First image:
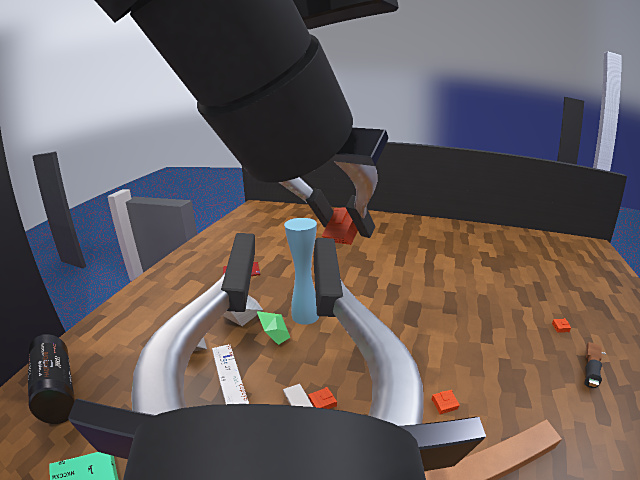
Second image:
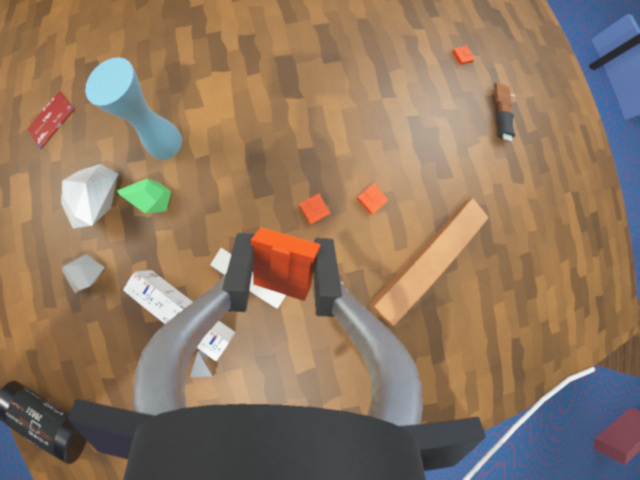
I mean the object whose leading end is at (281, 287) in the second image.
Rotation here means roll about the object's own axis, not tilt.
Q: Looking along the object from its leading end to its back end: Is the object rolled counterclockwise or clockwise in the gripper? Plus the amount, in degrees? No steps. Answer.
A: counterclockwise, 19 deg

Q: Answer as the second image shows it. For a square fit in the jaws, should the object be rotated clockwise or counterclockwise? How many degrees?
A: counterclockwise, 19 deg

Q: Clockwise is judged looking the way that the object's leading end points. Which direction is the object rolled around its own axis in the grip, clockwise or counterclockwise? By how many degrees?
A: clockwise, 19 deg
